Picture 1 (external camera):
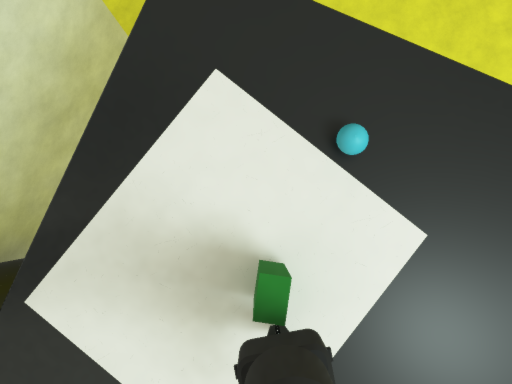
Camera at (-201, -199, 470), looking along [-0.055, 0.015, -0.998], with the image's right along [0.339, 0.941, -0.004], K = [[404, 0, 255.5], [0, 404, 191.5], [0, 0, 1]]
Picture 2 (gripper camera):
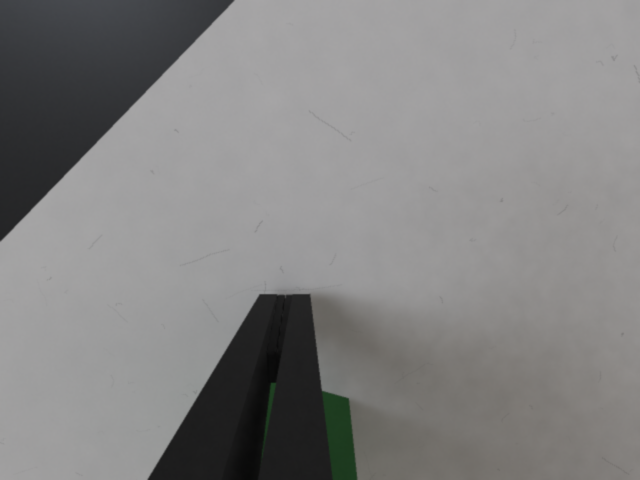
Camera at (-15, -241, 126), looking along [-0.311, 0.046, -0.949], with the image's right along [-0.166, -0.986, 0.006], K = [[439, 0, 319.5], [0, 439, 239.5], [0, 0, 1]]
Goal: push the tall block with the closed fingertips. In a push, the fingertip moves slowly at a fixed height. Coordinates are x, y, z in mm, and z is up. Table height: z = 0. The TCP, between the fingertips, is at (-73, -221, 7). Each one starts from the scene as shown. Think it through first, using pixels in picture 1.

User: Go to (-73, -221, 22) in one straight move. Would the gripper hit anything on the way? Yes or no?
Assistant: Path of the gripper's tip: (277, 328) to (278, 332)
Height above the table: 7 mm to 22 mm
Nothing is in the way.
Answer: No

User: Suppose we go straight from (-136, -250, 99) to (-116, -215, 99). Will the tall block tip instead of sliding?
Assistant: Center of mass: (270, 288)
Path: (228, 302) to (272, 309)
The push is 99 mm up, and the edge of the base is 16 mm past the center of mass.
Tipping takes table friction over about 0.2, and most tables have more.
Answer: Yes
